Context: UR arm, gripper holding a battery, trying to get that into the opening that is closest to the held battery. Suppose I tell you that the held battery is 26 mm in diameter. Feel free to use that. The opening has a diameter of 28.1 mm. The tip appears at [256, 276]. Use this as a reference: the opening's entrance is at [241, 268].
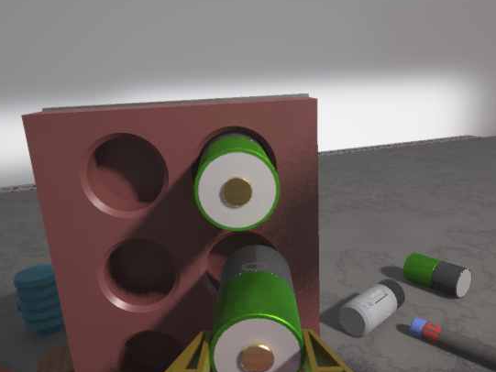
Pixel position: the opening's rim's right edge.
[275, 263]

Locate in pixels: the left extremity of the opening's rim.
[206, 273]

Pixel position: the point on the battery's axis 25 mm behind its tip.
[256, 310]

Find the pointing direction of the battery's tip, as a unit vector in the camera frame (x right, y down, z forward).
[-0.01, -0.30, 0.95]

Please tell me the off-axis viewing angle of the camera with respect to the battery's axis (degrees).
25

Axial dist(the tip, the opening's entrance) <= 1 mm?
No

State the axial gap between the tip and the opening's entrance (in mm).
10.9

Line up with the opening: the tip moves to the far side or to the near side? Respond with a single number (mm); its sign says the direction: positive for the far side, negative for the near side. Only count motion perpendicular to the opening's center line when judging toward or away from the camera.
0.6

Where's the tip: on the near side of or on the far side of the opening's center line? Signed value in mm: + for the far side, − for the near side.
-0.6

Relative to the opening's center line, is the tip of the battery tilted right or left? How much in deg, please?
4° right

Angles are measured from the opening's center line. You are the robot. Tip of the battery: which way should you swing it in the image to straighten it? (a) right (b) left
b

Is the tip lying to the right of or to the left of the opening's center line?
Right

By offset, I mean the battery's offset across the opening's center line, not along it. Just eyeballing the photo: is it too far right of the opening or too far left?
It's too far right.
